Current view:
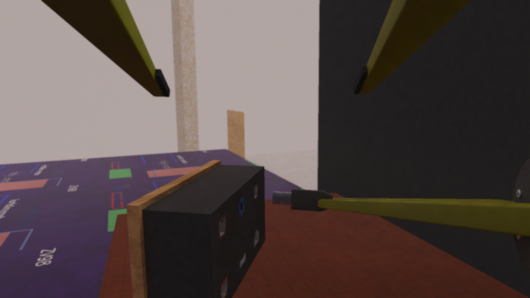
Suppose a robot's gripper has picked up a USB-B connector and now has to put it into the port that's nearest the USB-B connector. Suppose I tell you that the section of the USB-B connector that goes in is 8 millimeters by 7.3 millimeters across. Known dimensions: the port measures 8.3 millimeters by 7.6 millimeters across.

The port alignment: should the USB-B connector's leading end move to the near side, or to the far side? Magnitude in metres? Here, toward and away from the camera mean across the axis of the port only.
Hard to tell from this view: probably between 0.0080 m to the near side and 0.0030 m to the far side. I'd look again from closer, or from another side.
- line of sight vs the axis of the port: 76.2°

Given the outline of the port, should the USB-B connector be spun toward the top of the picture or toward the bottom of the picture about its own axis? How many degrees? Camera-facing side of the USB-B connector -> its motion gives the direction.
Hard to tell from this view: probably between 18.0° up and 18.0° down. A closer look or another angle would help.
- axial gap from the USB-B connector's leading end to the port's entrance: 0.0113 m
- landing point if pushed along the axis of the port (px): x=256, y=196

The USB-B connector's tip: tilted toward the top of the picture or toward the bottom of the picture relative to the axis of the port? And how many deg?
0.8° up
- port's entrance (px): x=255, y=191
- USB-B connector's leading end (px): x=273, y=197

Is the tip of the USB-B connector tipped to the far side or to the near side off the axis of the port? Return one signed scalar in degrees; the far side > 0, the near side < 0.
2.3
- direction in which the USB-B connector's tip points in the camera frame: [-0.97, -0.03, 0.26]
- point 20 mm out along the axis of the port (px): x=287, y=192

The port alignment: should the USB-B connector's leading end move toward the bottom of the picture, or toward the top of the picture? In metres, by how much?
0.0035 m up
